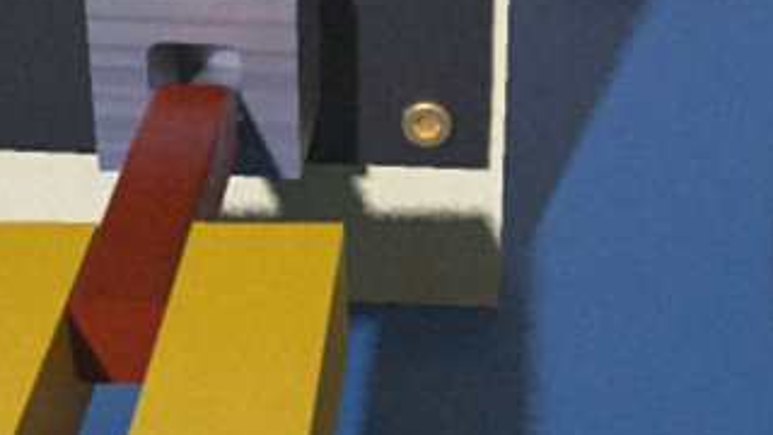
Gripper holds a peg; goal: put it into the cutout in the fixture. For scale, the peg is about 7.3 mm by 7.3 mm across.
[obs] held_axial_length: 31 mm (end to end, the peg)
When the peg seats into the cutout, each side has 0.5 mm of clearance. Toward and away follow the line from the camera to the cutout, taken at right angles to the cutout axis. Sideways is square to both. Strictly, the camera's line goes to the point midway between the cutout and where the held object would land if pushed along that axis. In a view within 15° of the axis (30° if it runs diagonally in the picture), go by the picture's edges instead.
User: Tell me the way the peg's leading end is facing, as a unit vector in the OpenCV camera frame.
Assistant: [0.02, -0.43, 0.90]
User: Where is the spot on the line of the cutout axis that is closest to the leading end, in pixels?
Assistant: (191, 92)
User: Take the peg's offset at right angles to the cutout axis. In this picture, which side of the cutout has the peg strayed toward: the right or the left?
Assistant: It has strayed toward the right.
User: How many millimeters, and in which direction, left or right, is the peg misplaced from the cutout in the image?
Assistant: 1 mm, right
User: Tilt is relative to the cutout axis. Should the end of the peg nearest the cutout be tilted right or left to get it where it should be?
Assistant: right
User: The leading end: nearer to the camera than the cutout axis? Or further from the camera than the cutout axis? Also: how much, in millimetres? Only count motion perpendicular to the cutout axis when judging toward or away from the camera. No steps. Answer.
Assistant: further, 3 mm
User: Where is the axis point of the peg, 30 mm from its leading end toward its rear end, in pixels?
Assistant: (124, 331)
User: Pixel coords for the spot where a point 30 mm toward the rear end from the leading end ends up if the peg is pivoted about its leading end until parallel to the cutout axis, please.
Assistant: (115, 321)
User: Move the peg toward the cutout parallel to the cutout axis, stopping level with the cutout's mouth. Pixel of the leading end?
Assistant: (197, 114)
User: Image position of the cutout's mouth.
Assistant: (194, 85)
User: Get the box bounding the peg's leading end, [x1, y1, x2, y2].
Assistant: [150, 84, 239, 157]
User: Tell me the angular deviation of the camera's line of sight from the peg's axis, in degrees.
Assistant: 32.0°
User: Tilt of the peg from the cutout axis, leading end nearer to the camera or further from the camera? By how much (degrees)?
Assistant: nearer, 1.0°
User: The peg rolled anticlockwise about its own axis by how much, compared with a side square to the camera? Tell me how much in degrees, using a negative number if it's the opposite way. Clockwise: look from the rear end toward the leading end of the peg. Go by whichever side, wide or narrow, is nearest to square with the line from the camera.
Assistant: +20.0
